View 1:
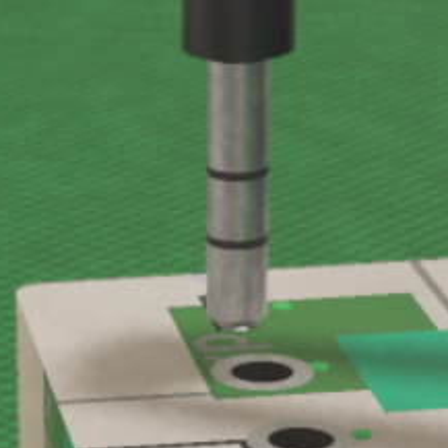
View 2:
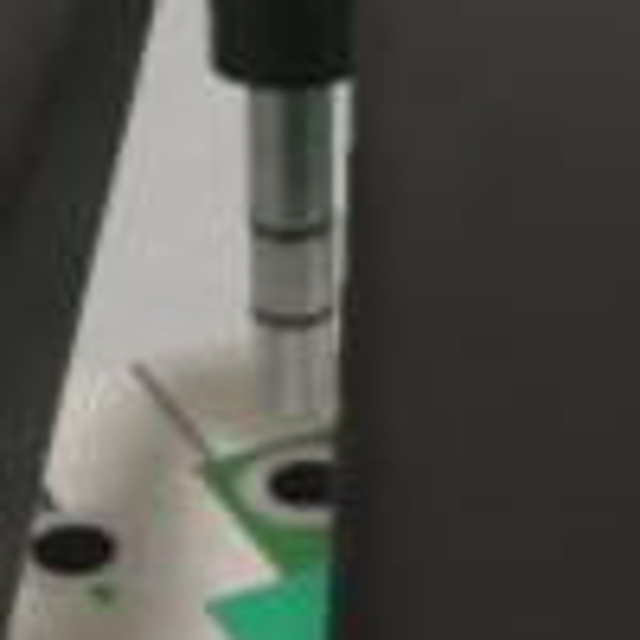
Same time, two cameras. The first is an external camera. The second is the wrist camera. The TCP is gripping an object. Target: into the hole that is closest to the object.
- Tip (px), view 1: (236, 320)
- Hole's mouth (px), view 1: (262, 372)
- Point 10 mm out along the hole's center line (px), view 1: (263, 284)
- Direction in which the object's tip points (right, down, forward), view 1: [0.06, 0.94, 0.35]
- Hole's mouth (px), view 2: (309, 484)
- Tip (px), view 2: (295, 404)
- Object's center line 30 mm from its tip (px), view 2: (288, 57)
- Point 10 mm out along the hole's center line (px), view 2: (307, 379)
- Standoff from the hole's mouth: 6 mm
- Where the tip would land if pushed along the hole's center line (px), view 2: (296, 466)
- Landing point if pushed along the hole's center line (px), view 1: (236, 372)
